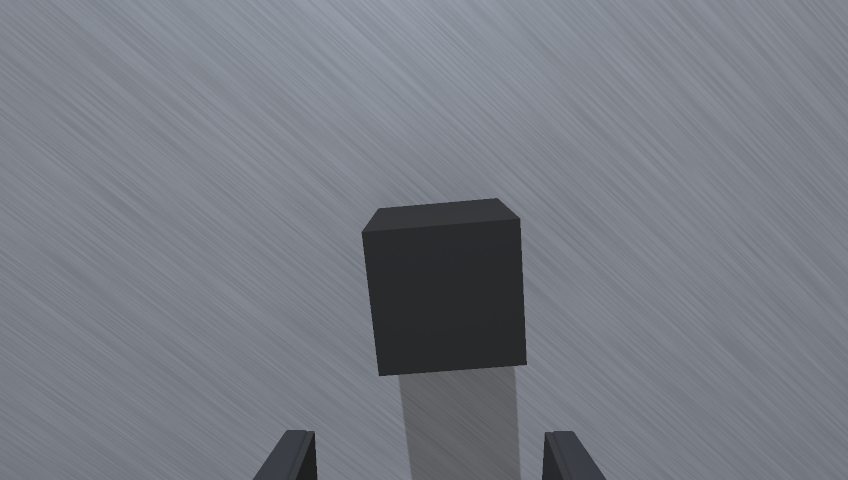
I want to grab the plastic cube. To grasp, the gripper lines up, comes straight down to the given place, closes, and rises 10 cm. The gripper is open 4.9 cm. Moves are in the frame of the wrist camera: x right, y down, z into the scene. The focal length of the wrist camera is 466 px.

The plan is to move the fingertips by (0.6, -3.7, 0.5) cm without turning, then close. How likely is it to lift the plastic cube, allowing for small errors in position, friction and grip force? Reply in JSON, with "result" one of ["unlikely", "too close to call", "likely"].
{"result": "too close to call"}

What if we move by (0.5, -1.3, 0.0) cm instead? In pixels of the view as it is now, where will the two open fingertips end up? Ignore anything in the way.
(339, 409) and (564, 409)
